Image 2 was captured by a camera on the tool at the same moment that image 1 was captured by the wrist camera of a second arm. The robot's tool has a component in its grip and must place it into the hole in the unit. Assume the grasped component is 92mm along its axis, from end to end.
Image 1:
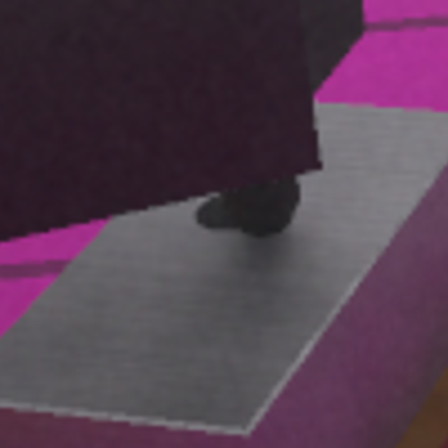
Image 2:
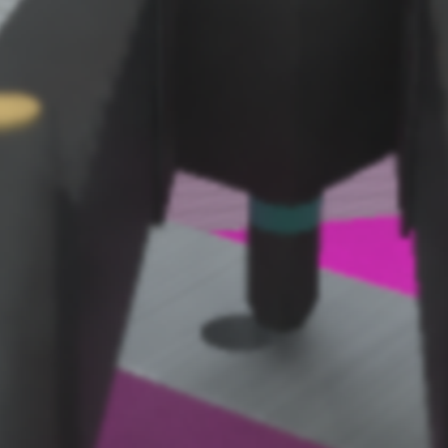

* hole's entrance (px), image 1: (236, 210)
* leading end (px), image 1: (265, 222)
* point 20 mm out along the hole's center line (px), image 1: (203, 20)
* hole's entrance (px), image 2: (239, 332)
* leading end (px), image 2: (281, 320)
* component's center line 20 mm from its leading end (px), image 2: (287, 131)
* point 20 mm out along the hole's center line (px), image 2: (236, 141)
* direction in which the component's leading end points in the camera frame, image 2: [-0.03, 0.94, 0.35]
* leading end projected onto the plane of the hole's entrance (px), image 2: (281, 322)
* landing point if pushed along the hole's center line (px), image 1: (265, 225)
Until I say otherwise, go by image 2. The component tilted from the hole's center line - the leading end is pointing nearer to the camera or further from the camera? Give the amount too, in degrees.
0 degrees
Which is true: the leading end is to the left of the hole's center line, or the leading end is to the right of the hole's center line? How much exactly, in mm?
right, 4 mm
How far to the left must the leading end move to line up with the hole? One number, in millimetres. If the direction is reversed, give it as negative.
4
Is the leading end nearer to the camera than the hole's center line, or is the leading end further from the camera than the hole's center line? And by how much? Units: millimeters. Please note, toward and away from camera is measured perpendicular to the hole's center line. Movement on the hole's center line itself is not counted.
further, 2 mm
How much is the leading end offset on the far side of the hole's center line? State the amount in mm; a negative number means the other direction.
2
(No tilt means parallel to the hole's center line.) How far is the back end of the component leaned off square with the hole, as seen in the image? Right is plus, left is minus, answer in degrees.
2°
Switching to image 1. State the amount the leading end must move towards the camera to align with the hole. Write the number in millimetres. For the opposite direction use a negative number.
-4
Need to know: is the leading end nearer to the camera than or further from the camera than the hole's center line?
nearer
